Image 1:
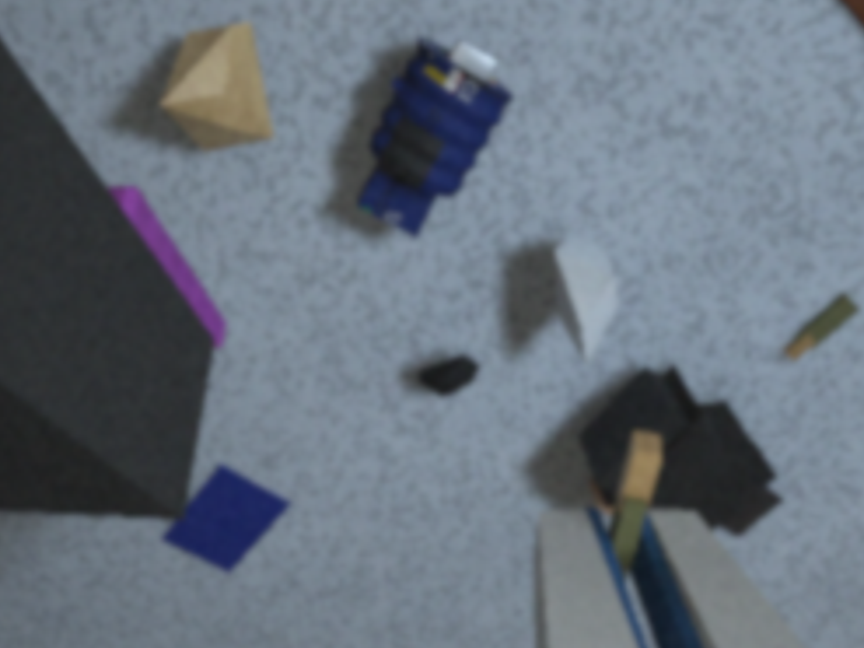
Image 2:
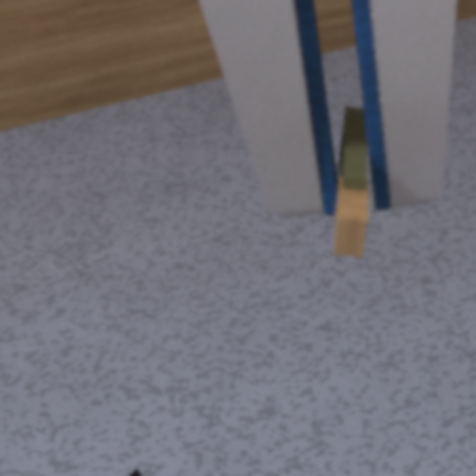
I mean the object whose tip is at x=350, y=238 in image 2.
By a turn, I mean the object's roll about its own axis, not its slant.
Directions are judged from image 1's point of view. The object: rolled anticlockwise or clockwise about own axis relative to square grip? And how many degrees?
12 degrees clockwise

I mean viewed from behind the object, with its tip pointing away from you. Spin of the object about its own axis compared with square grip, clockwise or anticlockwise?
anticlockwise
